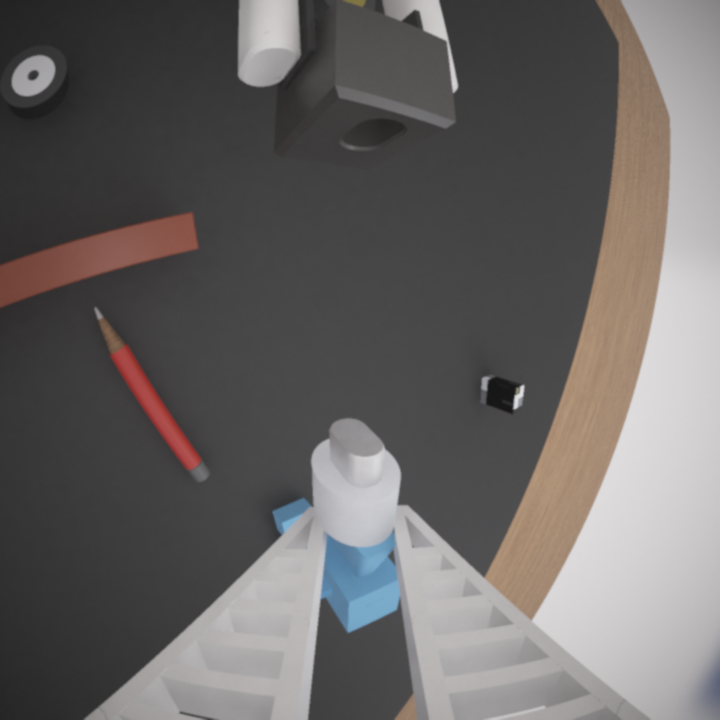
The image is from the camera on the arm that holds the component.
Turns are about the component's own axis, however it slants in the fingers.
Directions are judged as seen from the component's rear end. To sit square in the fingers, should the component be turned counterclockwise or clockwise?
counterclockwise
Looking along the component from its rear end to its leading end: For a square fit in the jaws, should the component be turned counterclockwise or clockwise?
counterclockwise
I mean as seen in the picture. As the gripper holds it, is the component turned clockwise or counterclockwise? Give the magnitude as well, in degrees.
29° counterclockwise
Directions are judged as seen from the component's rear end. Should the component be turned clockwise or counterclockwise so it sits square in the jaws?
counterclockwise
